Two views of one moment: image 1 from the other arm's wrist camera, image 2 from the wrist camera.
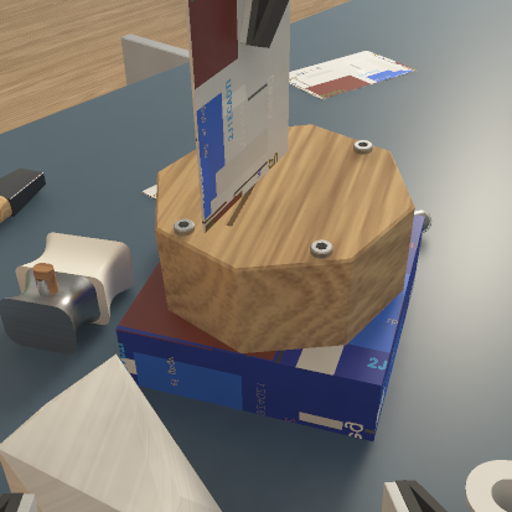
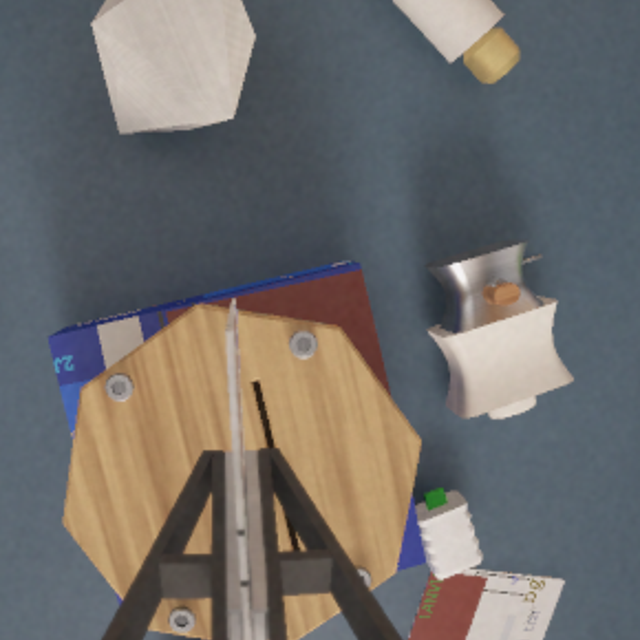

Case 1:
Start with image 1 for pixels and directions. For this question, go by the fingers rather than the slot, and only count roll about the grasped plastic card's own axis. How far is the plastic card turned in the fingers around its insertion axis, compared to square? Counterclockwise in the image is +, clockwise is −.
1.5°
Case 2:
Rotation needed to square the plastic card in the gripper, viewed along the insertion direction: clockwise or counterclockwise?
Clockwise
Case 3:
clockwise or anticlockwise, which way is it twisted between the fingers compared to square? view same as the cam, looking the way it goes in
anticlockwise
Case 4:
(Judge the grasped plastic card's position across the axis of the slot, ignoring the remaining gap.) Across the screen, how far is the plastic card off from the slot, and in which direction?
2 mm to the left
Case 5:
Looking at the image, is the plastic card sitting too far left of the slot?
Yes
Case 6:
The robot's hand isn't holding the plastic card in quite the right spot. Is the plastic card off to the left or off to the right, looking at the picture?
It's off to the left.
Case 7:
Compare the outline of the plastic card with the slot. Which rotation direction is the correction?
Counterclockwise
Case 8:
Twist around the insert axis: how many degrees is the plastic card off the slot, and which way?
10.3°, clockwise
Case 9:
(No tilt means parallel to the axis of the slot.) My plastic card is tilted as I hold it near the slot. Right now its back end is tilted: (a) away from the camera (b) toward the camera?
a
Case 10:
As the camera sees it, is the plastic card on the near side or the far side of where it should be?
the near side
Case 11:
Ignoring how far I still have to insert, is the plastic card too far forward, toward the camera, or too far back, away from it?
It's too far forward.
